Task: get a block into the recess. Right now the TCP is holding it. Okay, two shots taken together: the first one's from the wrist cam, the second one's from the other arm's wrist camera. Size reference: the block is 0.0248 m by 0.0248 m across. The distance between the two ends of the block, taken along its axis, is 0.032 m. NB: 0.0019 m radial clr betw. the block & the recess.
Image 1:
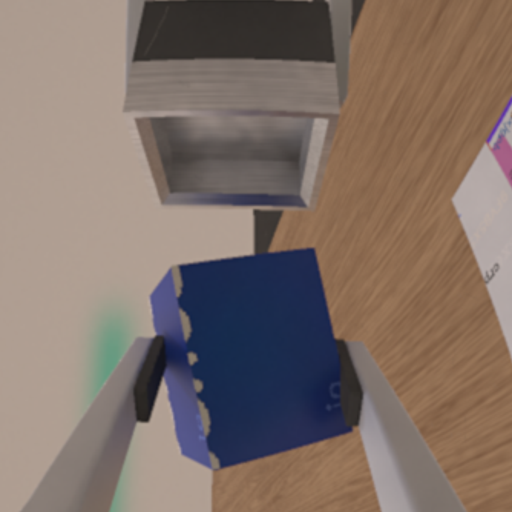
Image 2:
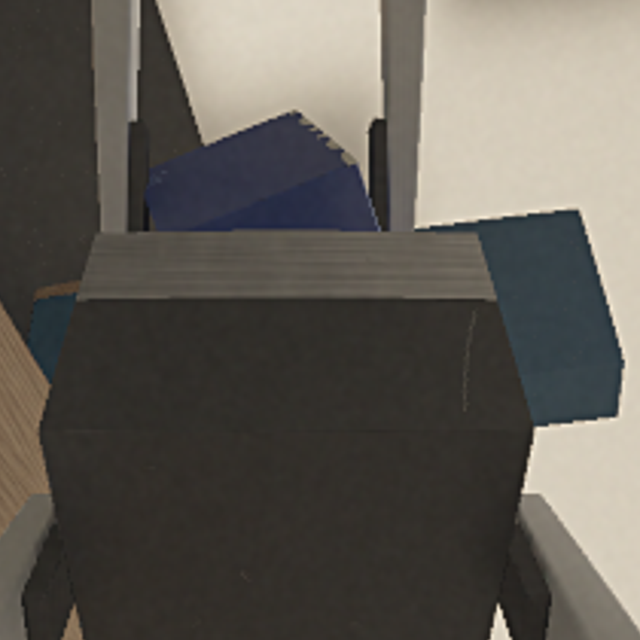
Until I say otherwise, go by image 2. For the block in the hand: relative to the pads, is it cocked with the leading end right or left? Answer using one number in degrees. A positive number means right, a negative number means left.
13
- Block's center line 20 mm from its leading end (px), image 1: [246, 381]
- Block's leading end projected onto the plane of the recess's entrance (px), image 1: [228, 171]
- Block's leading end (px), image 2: [294, 290]
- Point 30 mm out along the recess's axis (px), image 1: [227, 316]
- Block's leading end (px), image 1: [224, 272]
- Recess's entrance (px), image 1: [232, 166]

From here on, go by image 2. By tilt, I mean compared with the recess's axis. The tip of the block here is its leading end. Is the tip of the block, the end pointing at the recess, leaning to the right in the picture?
Yes

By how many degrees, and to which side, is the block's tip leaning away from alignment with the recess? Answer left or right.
13 degrees, right
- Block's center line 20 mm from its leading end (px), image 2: [261, 238]
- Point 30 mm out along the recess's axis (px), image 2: [286, 241]

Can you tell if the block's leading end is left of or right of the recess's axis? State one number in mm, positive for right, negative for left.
0.9
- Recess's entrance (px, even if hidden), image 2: [286, 383]

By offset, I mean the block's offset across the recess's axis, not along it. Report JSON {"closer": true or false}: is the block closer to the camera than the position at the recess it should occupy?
{"closer": false}

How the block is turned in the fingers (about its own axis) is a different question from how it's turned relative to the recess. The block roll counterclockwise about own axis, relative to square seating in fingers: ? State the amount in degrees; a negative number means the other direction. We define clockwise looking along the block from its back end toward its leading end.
-19

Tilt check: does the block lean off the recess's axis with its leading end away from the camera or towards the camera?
Towards

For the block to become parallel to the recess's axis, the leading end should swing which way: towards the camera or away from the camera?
Away
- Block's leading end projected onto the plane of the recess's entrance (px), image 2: [295, 397]

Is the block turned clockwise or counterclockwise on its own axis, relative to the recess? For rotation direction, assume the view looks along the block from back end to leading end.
Clockwise
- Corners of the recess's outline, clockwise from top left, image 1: [147, 123], [315, 125], [300, 203], [169, 201]

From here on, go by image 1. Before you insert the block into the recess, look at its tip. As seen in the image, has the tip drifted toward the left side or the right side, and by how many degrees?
The left side, 13 degrees

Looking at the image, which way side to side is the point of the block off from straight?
Left
